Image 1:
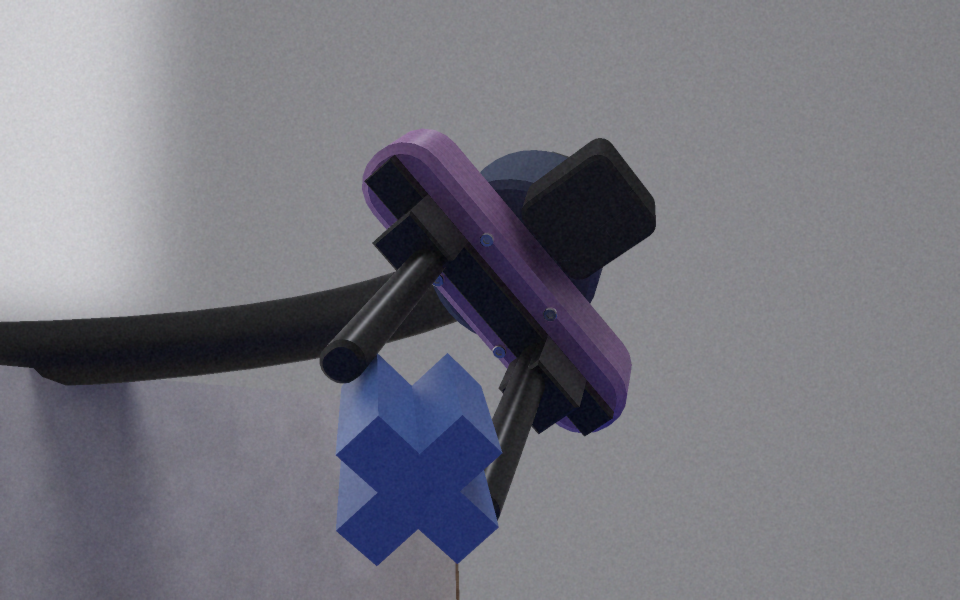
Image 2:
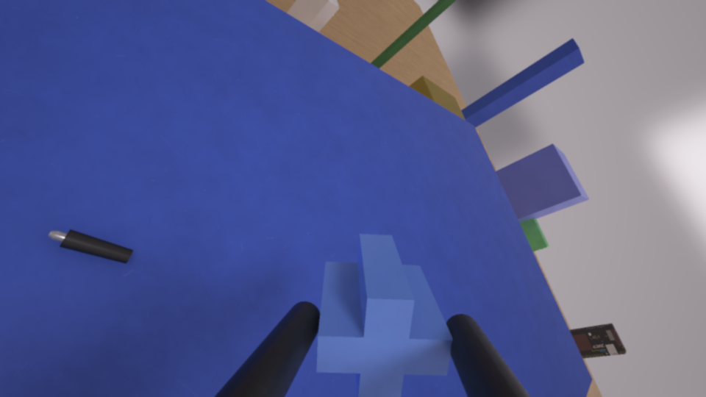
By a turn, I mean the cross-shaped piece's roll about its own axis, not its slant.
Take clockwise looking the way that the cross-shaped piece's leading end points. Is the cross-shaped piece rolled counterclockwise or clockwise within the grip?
Clockwise

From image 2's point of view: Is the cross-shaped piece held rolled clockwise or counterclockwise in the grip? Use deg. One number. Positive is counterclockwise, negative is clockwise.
-3
